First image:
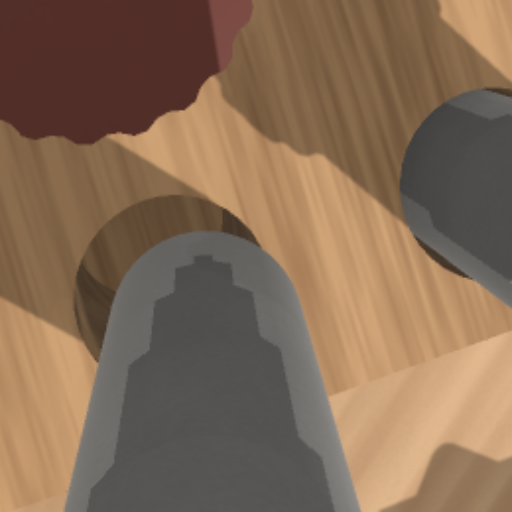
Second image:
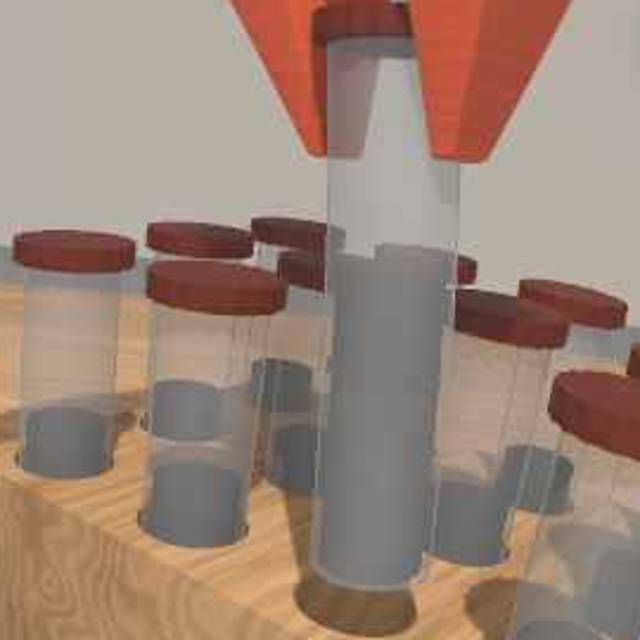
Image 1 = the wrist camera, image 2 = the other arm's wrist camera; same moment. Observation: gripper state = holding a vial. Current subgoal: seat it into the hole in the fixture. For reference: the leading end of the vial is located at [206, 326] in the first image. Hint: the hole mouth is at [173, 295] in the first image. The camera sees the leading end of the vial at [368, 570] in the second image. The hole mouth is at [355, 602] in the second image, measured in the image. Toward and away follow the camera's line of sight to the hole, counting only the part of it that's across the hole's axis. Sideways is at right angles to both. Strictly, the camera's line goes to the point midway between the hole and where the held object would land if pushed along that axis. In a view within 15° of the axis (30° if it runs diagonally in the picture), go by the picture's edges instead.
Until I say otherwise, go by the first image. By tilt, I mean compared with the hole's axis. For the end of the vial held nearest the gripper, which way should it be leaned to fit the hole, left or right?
right
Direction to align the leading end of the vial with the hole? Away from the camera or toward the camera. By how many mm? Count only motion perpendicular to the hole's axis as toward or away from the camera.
Toward, 2.4 mm
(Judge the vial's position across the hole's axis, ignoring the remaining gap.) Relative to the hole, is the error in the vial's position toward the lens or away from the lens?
Away from the lens
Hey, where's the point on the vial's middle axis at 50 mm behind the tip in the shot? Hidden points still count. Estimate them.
[211, 508]
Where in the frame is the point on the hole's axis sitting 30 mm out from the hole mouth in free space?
[200, 369]
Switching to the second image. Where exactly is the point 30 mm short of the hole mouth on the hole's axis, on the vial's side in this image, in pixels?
[381, 473]
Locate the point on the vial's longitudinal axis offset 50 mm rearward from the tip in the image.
[388, 327]
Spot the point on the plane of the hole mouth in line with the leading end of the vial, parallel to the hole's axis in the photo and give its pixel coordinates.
[360, 611]
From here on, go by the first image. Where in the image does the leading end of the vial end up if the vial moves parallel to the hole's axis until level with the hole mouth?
[197, 304]
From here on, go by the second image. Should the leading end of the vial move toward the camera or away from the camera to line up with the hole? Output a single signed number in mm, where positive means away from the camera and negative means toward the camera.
3.3
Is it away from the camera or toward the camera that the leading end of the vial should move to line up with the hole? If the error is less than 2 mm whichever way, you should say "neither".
Away
